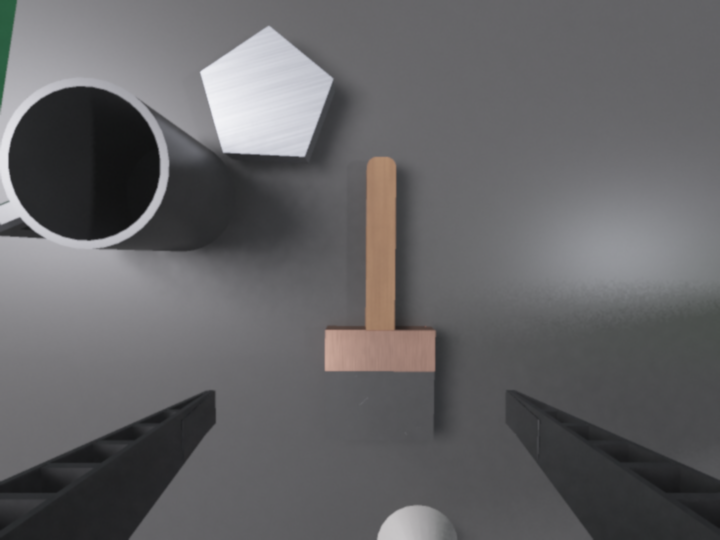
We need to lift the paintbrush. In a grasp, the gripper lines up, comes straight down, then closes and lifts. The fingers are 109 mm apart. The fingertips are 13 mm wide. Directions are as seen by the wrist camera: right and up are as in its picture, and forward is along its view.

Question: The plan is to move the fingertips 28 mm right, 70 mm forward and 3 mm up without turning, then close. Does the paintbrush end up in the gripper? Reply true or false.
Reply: false
